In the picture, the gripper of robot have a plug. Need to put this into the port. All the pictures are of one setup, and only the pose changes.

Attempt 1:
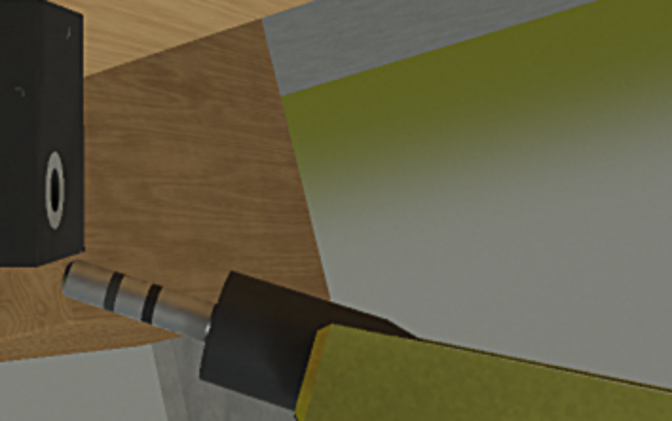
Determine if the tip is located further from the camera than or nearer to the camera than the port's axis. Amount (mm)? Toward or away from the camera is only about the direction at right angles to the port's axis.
nearer, 4.2 mm

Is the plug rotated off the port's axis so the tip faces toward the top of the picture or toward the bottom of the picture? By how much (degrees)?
up, 17°

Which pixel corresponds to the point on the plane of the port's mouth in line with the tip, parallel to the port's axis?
[43, 275]

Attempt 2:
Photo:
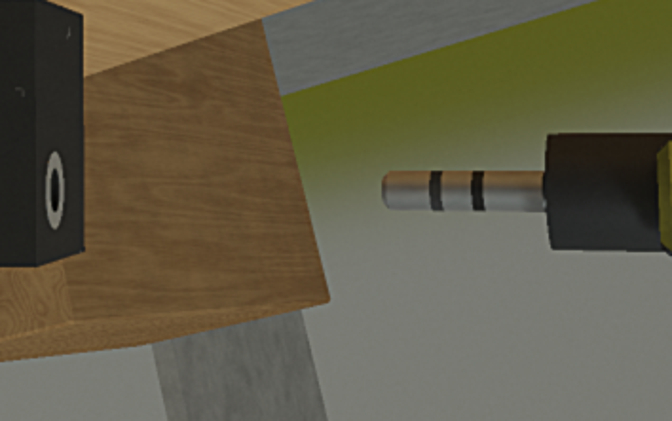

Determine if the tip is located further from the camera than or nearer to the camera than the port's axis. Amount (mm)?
further, 0.2 mm

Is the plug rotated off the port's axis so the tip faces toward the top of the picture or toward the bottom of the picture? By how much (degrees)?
0°

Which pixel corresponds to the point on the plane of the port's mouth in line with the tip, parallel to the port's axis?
[55, 189]

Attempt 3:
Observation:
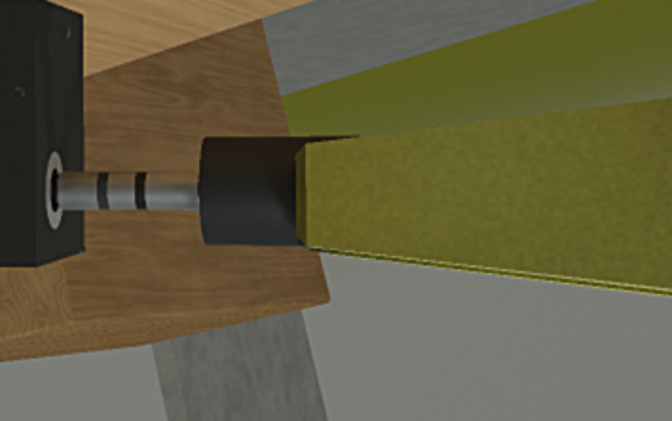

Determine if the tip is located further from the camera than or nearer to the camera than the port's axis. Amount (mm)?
0.0 mm

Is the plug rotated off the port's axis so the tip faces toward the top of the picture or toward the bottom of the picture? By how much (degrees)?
0°

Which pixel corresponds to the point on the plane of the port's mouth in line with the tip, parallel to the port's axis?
[54, 190]

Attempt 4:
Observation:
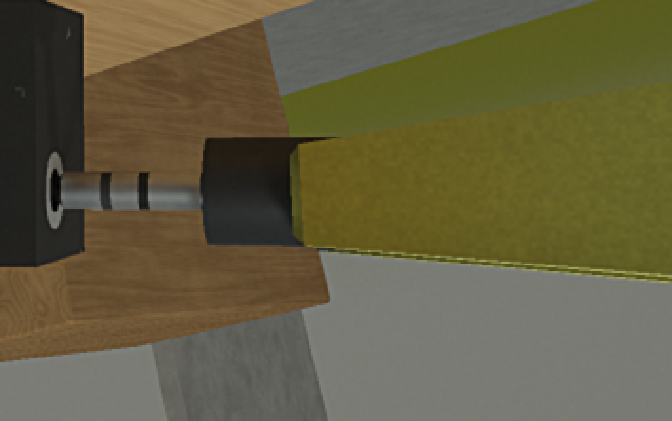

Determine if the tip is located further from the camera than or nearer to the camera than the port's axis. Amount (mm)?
further, 1.1 mm

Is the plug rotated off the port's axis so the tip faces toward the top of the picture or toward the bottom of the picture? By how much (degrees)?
0°

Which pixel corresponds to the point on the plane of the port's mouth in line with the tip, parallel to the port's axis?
[57, 190]

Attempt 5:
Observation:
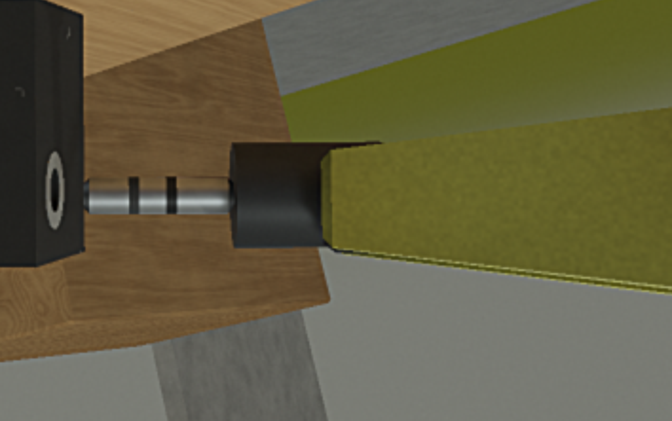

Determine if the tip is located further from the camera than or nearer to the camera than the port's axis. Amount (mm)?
further, 2.7 mm

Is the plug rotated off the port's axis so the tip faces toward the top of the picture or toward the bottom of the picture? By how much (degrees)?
0°

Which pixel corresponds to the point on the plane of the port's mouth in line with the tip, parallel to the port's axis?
[61, 195]

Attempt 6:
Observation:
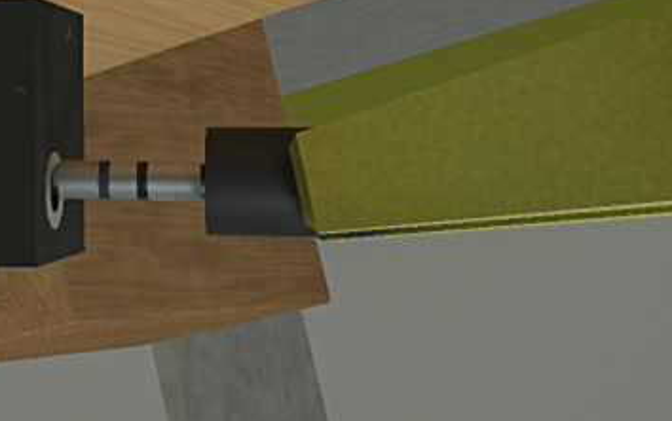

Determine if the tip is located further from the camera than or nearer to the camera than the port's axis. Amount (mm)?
nearer, 0.8 mm

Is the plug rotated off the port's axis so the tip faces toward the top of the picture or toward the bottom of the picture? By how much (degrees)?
0°

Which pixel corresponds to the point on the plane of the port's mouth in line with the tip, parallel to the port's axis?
[52, 179]

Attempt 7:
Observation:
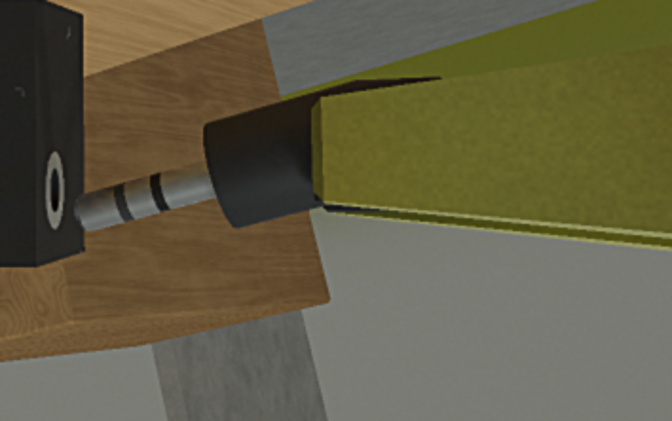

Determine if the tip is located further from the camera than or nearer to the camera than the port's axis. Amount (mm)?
nearer, 0.1 mm

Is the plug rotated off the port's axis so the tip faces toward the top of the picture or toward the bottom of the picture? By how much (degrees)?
down, 15°

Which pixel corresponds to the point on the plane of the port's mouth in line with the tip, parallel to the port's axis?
[54, 214]

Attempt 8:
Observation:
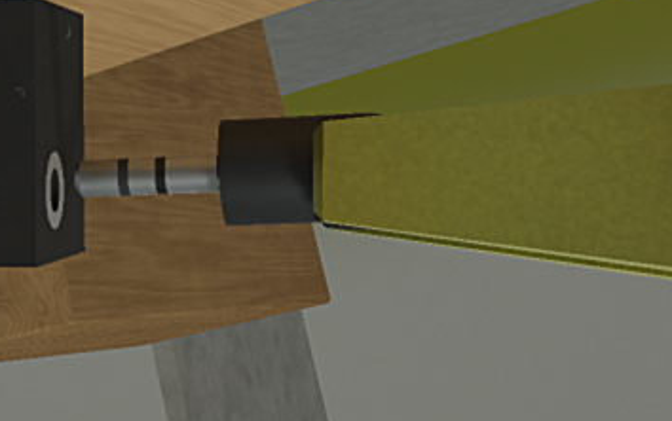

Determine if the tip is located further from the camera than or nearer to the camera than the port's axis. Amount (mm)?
further, 3.6 mm

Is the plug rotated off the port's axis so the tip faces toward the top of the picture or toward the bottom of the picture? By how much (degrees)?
down, 3°

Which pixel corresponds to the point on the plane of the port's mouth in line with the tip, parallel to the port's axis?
[63, 179]
